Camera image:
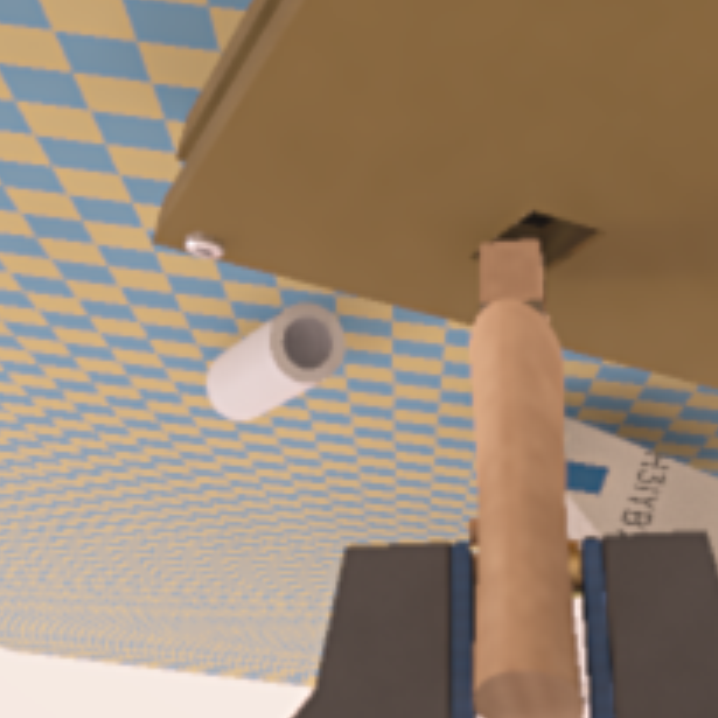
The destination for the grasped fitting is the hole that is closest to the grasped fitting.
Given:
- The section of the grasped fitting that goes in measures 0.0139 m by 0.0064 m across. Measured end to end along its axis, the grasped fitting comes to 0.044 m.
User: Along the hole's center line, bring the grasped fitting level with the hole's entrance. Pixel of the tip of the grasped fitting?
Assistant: [515, 257]
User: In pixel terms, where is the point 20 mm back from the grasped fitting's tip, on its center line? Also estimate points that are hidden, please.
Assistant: [520, 447]
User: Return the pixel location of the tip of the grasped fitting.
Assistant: [514, 270]
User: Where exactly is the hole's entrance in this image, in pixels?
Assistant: [535, 245]
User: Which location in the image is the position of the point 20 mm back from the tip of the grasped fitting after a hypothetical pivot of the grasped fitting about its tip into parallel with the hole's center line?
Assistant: [494, 453]
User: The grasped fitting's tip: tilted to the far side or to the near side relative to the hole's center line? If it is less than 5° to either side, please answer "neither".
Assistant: Far side
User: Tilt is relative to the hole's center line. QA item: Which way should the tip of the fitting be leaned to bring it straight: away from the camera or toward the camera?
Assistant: The tip should be leaned 7° toward the camera.
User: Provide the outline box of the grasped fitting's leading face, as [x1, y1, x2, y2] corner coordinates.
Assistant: [481, 239, 544, 299]
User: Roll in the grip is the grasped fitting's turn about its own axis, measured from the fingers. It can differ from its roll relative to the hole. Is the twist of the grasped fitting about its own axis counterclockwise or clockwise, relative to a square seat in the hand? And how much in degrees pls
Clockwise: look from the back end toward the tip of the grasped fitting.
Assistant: 3° counterclockwise
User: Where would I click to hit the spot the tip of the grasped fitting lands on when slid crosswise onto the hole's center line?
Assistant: [534, 259]
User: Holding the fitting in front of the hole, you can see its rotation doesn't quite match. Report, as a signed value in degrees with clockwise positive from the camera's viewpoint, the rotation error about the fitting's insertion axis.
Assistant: -30 degrees
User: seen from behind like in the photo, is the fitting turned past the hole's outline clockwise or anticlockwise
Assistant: anticlockwise
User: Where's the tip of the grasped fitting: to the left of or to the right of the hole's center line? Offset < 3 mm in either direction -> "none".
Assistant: none
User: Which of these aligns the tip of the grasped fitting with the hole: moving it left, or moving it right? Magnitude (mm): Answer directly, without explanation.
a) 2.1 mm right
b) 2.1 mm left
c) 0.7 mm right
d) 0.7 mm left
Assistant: a
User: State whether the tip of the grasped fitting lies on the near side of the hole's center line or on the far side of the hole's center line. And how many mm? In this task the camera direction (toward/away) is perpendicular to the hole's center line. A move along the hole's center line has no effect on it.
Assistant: 4.0 mm to the far side
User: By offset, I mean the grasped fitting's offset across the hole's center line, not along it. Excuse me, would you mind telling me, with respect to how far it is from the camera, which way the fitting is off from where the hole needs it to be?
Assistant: Too far from the camera
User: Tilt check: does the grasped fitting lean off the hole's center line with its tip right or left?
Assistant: Left
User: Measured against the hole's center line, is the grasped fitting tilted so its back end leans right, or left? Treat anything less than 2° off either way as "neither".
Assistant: Right
